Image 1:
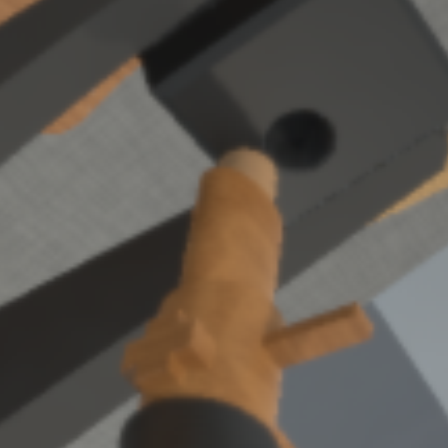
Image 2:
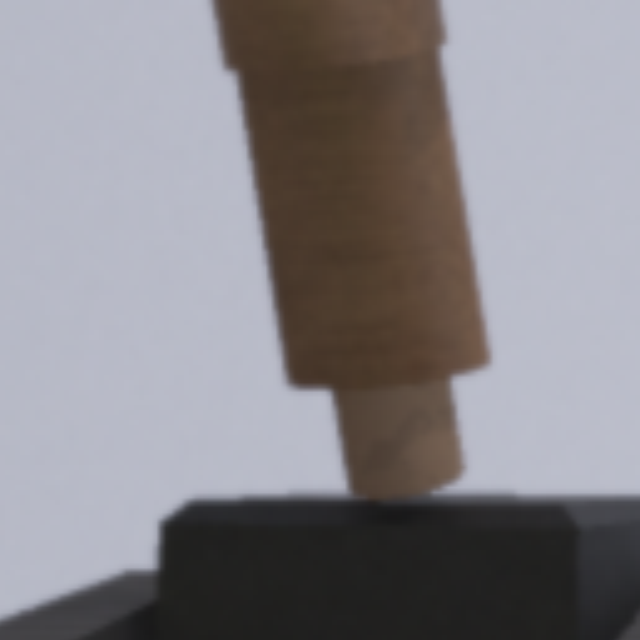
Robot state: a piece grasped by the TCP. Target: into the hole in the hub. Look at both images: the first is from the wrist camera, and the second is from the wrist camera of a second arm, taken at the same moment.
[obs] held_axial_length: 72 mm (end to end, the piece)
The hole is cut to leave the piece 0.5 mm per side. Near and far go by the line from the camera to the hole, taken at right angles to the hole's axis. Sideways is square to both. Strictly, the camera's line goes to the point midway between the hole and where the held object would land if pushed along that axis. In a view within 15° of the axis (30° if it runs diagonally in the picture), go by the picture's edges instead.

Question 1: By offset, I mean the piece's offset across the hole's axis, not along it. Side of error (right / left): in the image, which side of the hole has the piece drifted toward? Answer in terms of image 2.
Left

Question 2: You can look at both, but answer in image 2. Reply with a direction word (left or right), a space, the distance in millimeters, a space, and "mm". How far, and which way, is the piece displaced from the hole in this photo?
left 3.0 mm

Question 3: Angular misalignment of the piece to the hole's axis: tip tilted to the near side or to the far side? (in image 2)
Far side

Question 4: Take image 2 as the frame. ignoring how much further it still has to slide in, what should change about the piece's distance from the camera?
make it farther

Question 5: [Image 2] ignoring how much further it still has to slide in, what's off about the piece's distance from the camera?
it's too close

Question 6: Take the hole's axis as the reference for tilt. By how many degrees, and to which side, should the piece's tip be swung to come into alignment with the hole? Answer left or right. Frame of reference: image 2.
10 degrees, left

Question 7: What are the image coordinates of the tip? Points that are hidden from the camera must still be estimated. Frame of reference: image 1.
(246, 173)

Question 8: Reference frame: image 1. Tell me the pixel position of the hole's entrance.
(299, 142)

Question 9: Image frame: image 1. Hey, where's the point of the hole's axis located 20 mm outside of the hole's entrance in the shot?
(347, 247)

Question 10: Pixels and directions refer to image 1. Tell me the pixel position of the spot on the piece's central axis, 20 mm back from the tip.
(227, 294)

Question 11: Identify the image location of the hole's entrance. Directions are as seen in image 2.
(458, 499)

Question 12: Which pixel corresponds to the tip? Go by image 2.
(407, 482)

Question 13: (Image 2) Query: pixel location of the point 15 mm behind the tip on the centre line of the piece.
(365, 227)

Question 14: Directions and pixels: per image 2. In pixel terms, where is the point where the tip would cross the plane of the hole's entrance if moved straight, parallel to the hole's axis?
(407, 501)

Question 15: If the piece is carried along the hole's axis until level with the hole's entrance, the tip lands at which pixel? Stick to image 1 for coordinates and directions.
(244, 168)

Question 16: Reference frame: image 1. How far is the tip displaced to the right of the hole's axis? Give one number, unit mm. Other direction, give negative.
-6.7
